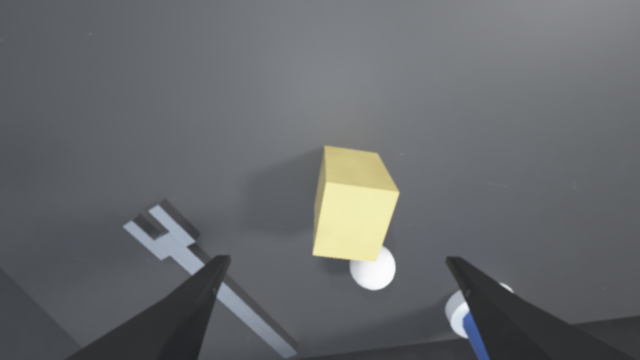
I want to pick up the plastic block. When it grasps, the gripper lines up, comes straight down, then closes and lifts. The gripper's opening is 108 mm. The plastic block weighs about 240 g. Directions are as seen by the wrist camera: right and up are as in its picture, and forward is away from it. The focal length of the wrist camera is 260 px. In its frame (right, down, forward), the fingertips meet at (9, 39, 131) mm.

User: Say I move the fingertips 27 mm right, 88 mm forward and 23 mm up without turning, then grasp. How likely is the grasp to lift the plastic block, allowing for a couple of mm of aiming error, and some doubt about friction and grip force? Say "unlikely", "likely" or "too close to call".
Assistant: likely
